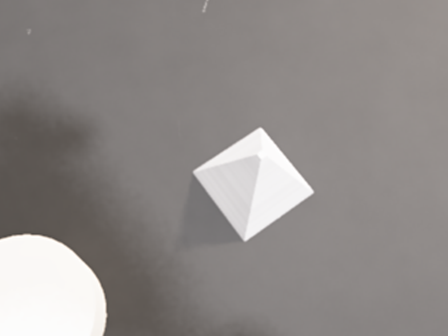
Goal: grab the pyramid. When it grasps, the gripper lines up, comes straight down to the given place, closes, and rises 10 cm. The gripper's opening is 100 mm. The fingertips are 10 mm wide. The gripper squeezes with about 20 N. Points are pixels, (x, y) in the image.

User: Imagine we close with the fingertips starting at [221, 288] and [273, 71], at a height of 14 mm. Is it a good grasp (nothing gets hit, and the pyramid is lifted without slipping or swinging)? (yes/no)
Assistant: no
